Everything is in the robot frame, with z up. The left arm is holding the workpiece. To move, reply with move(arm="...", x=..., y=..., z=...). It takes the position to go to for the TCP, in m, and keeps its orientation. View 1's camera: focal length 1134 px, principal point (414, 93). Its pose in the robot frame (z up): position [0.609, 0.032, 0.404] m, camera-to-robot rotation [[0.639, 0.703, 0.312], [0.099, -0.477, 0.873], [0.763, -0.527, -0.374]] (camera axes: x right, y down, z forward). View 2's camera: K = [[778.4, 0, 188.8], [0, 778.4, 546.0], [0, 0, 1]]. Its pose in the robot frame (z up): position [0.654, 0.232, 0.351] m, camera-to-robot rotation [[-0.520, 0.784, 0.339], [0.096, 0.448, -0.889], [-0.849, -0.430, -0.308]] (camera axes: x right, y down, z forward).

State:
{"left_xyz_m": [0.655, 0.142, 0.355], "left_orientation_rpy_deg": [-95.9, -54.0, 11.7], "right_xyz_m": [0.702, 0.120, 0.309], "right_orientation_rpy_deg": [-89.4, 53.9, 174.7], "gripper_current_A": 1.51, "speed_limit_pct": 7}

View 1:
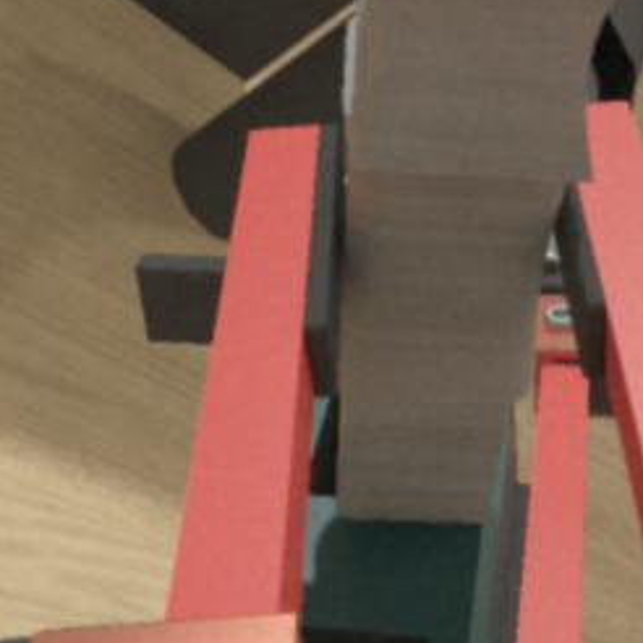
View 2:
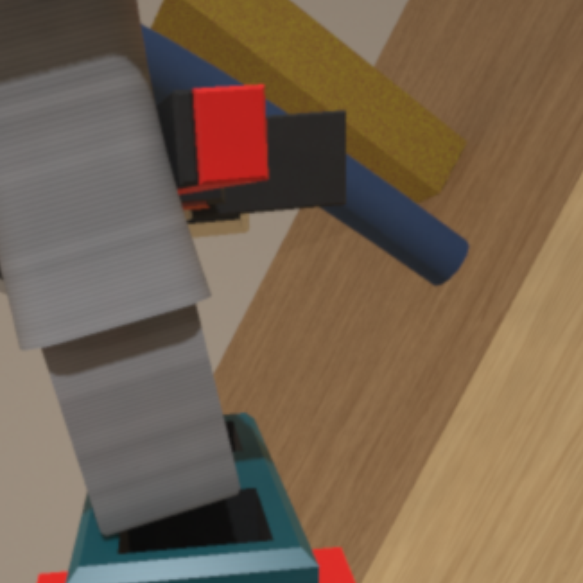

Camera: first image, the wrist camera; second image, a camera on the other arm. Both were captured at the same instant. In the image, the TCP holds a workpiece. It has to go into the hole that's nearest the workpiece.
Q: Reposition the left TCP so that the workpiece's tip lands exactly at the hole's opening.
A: move(arm="left", x=0.654, y=0.147, z=0.351)
